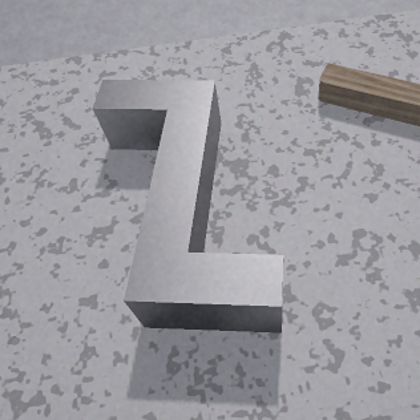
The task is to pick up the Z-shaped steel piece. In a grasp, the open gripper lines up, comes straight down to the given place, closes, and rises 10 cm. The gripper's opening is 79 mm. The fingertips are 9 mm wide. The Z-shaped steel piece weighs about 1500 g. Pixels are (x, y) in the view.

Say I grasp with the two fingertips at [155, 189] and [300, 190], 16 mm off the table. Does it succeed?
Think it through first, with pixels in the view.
Way in: clear.
The fingers overlap it by 19 mm from their tips.
Width at the pads: 24 mm
Once gripped, the pads press on it head-on.
Weight: about 1500 g
Center of mass: [182, 193], 3 mm horizontally from the middle of where it's gripped
The pads can hold that.
Answer: Yes
